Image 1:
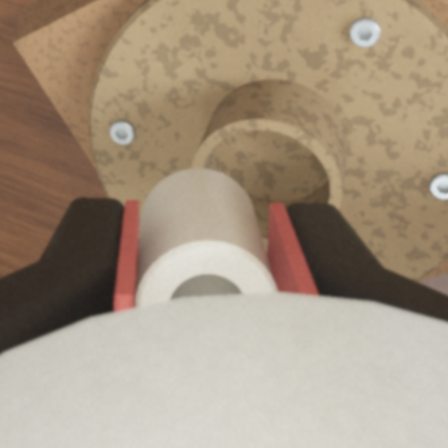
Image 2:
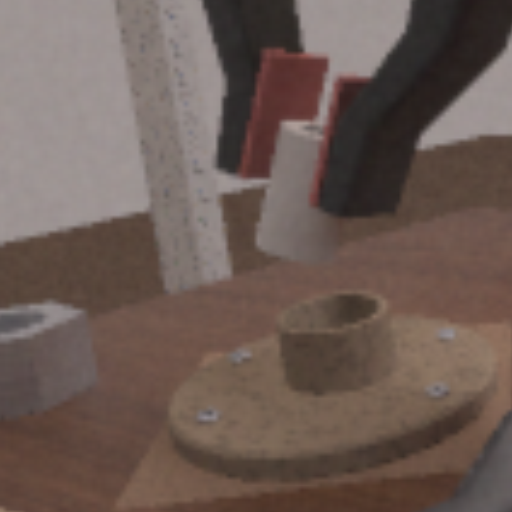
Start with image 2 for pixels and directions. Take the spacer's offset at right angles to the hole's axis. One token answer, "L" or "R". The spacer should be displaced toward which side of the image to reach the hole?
R
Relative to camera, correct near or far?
Near
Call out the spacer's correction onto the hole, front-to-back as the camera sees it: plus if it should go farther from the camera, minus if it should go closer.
-6.5 mm
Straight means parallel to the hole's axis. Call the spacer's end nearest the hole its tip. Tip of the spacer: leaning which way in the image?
Left
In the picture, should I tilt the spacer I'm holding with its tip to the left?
No
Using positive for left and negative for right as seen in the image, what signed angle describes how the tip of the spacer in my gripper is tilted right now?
21°
